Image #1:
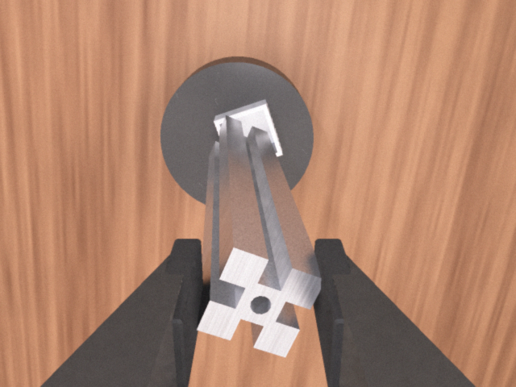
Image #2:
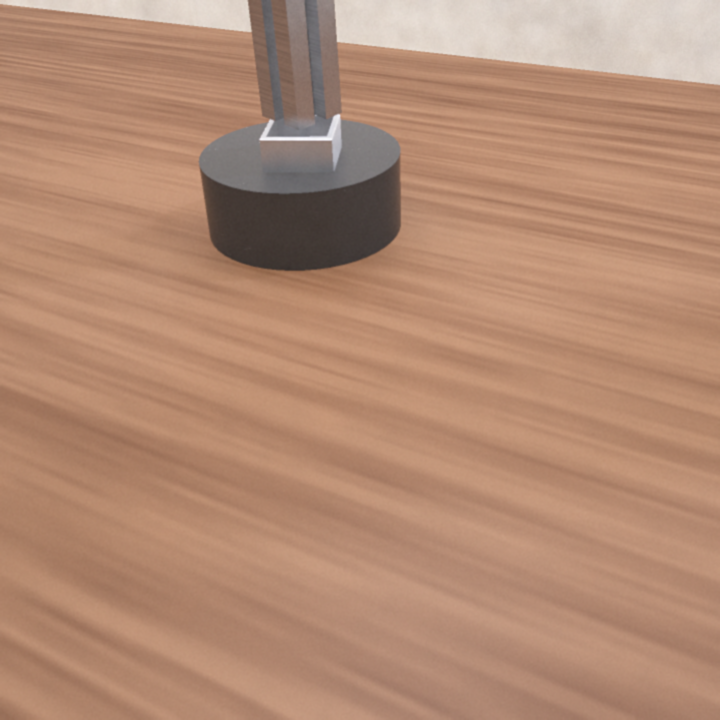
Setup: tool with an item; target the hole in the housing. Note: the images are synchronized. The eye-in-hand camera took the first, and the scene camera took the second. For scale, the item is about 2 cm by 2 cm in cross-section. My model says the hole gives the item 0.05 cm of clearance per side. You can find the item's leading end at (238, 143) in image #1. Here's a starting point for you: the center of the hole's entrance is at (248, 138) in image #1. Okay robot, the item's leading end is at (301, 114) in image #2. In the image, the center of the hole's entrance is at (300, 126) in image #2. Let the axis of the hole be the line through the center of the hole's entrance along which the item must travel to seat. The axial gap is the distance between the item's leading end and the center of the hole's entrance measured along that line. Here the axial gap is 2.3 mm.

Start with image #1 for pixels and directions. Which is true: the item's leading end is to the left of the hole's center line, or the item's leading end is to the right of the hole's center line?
left
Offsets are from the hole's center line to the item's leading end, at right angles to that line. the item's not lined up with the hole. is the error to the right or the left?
to the left
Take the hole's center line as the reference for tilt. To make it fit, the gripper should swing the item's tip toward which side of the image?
Right
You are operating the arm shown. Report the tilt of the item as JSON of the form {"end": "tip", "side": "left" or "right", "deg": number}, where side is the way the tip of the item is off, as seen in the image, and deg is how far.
{"end": "tip", "side": "left", "deg": 3}
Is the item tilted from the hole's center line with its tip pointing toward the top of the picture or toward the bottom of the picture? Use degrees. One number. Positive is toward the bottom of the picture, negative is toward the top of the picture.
0
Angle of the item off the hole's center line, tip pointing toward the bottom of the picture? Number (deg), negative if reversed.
0
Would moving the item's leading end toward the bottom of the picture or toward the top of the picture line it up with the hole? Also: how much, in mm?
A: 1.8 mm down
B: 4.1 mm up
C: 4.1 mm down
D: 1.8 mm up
D
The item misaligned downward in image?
Yes
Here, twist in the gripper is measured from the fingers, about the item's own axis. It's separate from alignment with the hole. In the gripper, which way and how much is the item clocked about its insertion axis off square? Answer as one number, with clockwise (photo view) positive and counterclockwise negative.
23°
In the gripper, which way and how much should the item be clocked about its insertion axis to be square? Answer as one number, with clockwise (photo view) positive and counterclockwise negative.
-23°
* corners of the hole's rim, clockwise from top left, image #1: (219, 124), (263, 109), (277, 152), (234, 166)
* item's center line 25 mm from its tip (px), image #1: (240, 159)
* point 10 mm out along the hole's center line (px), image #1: (248, 144)
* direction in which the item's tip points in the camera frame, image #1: [-0.07, -0.34, 0.94]
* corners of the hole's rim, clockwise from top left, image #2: (276, 116), (334, 115), (327, 136), (265, 136)
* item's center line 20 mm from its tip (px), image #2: (296, 57)
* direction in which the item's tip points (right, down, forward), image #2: [0.05, 0.79, 0.61]
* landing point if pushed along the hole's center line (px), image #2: (302, 121)
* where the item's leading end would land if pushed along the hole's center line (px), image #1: (238, 142)
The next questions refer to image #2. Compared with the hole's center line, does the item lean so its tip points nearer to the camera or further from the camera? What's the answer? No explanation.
further
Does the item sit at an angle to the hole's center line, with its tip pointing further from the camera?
yes
